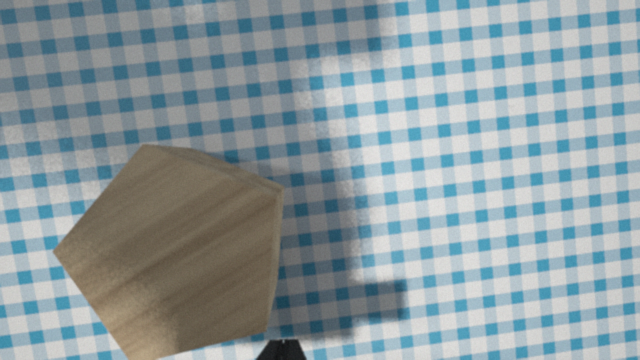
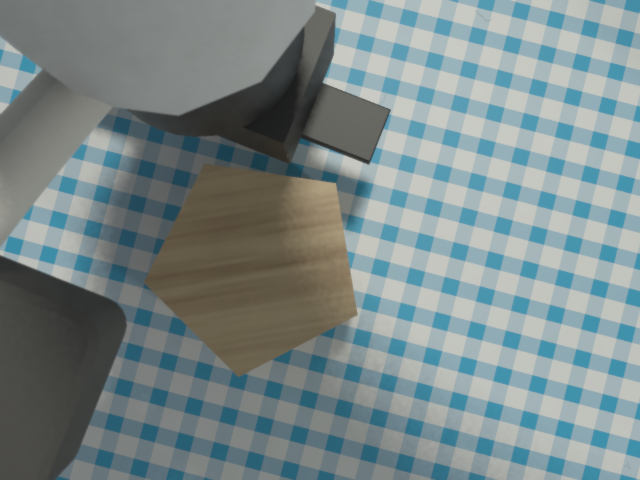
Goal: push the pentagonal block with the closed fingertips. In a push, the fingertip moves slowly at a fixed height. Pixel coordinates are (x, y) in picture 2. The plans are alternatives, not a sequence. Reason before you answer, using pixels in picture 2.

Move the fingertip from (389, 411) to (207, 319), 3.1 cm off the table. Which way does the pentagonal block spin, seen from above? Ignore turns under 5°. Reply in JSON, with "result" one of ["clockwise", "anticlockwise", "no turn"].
Center of mass: (261, 264)
Looking along the push, its line passes 2.5 cm left of the center of mass.
Pushing on the left turns it clockwise.
Answer: {"result": "clockwise"}

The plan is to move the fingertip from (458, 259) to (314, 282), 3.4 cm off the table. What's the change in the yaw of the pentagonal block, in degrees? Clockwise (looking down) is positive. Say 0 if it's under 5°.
Center of mass: (261, 264)
Looking along the push, its line passes 0.9 cm left of the center of mass.
Pushing on the left turns it clockwise.
Answer: 9

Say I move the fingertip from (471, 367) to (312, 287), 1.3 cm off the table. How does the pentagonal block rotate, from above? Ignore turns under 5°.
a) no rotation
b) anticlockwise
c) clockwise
Center of mass: (261, 264)
Looking along the push, its line passes 0.1 cm right of the center of mass.
That leaves almost no lever to turn it.
Answer: a

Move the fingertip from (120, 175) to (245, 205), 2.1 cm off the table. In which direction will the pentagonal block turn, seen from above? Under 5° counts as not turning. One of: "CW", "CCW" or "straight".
Center of mass: (261, 264)
Looking along the push, its line passes 2.0 cm left of the center of mass.
Pushing on the left turns it clockwise.
Answer: CW

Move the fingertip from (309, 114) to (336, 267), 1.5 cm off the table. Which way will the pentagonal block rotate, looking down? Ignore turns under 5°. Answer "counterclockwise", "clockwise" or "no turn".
Center of mass: (261, 264)
Looking along the push, its line passes 2.7 cm left of the center of mass.
Pushing on the left turns it clockwise.
Answer: clockwise
